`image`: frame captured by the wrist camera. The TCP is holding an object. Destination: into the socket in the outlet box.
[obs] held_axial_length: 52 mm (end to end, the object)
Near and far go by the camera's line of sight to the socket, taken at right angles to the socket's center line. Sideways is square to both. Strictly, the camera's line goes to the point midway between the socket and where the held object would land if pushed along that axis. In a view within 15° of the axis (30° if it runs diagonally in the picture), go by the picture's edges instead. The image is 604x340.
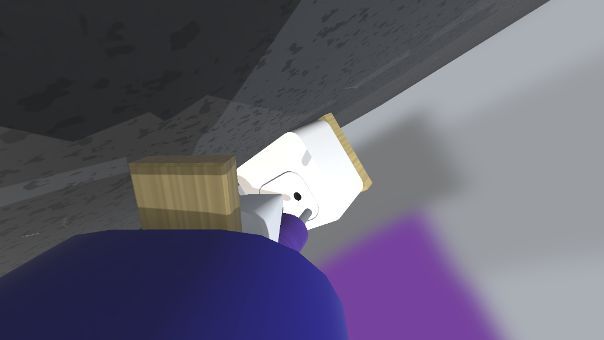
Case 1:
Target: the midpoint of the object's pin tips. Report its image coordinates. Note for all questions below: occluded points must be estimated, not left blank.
(292, 209)

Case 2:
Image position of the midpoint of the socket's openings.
(286, 201)

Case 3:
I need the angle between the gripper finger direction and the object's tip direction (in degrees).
20.4°

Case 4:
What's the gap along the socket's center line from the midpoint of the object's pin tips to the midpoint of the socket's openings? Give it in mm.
11.5 mm

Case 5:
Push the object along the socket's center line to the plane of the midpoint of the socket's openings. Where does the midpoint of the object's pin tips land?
(302, 199)

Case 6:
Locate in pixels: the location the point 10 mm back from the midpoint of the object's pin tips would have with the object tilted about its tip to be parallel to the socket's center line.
(281, 218)

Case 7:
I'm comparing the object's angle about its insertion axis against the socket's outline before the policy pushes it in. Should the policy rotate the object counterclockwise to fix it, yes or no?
Yes.

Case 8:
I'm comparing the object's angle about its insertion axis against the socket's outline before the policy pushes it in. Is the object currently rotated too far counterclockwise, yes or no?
No.

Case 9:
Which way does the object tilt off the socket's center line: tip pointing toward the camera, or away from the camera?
away

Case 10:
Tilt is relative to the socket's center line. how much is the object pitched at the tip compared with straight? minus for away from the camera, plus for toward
-8.9°

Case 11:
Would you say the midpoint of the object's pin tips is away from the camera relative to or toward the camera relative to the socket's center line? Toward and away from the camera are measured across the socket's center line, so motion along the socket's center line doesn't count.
toward

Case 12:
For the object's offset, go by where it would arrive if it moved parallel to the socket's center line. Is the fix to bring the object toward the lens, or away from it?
Away from the lens, 10.9 mm.
